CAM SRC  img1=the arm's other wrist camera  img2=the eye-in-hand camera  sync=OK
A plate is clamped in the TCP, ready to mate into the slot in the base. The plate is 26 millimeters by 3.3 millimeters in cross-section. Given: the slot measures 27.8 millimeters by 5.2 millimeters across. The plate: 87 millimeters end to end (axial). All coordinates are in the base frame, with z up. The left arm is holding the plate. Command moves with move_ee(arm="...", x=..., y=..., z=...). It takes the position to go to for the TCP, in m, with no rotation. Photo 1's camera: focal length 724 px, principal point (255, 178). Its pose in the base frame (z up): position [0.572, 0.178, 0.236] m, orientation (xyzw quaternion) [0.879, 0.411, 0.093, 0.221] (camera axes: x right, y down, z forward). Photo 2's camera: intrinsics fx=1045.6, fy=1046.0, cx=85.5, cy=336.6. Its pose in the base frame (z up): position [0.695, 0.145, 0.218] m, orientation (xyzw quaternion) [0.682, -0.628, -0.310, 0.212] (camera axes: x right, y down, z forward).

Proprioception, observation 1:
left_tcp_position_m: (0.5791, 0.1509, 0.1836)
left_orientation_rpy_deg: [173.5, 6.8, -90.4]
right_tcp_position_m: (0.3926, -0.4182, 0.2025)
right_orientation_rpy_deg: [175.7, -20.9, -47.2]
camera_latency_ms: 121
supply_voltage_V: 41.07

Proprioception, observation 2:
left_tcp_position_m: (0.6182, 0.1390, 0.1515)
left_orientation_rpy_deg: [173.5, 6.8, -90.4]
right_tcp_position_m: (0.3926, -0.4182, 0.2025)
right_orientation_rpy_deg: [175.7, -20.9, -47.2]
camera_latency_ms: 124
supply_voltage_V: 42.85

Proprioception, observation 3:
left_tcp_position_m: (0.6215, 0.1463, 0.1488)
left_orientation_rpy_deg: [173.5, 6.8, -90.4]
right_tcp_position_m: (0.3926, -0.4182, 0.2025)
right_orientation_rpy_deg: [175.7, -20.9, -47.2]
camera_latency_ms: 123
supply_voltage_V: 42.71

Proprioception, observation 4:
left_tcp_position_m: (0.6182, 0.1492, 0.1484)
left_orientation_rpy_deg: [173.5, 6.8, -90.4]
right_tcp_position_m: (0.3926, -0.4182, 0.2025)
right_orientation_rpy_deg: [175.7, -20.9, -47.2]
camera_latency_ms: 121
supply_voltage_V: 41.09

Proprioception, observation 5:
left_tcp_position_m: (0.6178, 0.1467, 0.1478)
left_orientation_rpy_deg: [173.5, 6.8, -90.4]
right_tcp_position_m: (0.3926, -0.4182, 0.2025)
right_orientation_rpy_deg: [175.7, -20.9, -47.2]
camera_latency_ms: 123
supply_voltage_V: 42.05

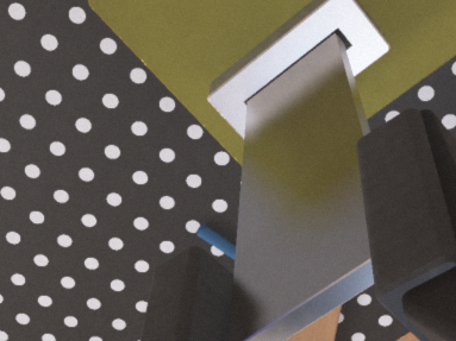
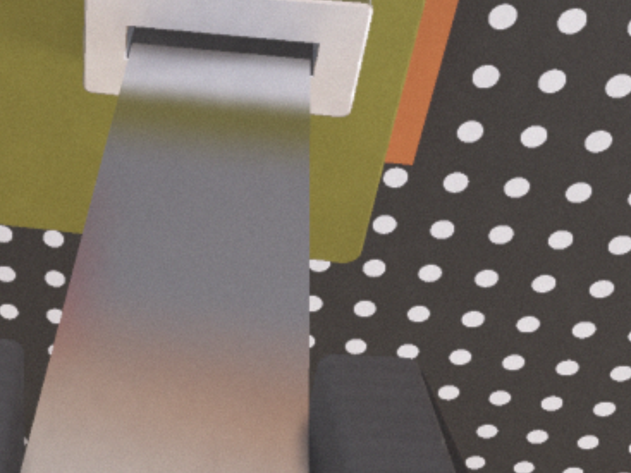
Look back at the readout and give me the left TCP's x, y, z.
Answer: (0.6178, 0.1467, 0.1478)

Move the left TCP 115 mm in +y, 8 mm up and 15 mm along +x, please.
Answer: move_ee(arm="left", x=0.6328, y=0.2617, z=0.1558)

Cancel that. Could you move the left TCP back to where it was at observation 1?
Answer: move_ee(arm="left", x=0.5791, y=0.1509, z=0.1836)

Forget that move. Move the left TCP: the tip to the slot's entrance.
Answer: move_ee(arm="left", x=0.6187, y=0.1467, z=0.1467)
